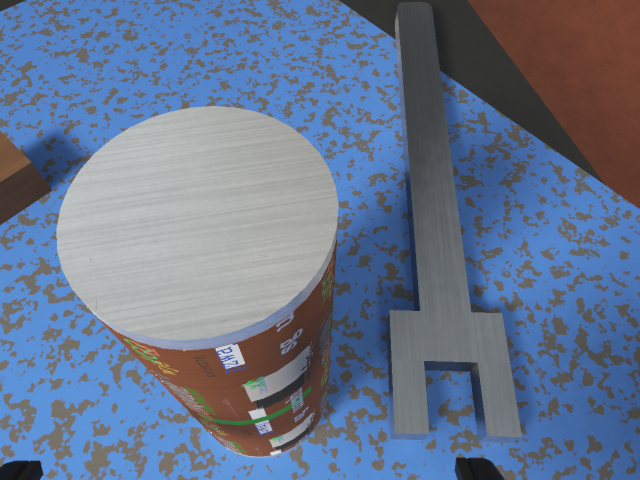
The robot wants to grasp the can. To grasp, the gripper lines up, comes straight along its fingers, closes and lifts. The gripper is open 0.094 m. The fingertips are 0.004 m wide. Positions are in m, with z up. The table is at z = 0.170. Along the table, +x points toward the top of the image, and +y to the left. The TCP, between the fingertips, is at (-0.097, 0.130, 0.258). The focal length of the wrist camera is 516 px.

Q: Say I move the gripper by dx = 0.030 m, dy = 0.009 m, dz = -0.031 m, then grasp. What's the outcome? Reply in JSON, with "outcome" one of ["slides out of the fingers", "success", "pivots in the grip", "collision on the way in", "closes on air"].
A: {"outcome": "success"}

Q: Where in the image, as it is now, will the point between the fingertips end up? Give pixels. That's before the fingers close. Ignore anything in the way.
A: (237, 375)

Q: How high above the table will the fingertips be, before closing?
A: 0.057 m

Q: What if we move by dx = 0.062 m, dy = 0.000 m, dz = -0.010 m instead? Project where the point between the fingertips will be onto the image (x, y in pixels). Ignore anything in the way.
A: (266, 250)

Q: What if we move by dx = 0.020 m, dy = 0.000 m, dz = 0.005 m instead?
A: (252, 370)

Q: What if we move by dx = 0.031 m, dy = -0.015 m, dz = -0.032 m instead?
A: (317, 370)

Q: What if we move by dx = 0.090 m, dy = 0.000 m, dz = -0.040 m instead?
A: (277, 224)

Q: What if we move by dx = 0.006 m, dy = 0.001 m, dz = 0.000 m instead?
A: (246, 438)
